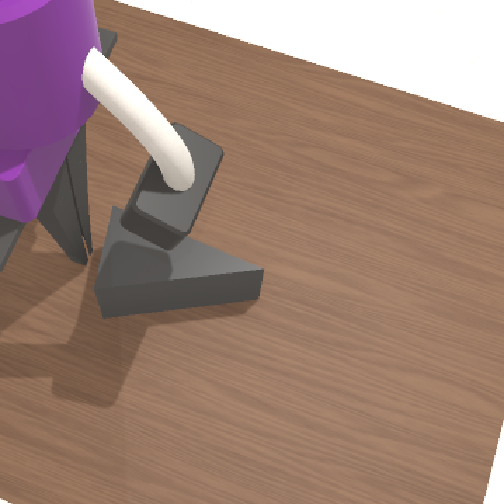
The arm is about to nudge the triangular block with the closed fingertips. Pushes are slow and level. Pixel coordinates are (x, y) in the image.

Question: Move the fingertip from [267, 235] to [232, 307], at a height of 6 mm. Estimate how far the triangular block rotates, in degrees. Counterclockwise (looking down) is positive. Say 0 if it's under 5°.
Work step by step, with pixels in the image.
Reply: In the image, it goes mostly down.
The center of mass is at [158, 270]. Projected to the push's height, it's at [160, 281].
The push's line passes right of the center of mass.
Pushing down, right of the center of mass, turns it clockwise.
Answer: -24
